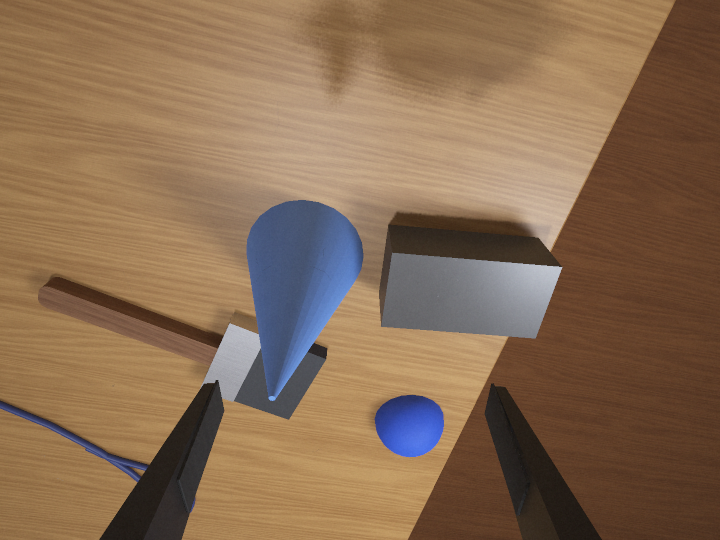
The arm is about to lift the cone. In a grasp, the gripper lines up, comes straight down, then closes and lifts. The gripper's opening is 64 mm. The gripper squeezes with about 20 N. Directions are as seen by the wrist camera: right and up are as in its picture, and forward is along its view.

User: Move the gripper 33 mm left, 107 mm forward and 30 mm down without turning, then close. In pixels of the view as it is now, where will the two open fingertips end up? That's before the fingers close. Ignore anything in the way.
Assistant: (223, 394) and (356, 396)

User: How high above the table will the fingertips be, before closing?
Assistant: 95 mm

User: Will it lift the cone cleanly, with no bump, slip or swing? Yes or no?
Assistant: No
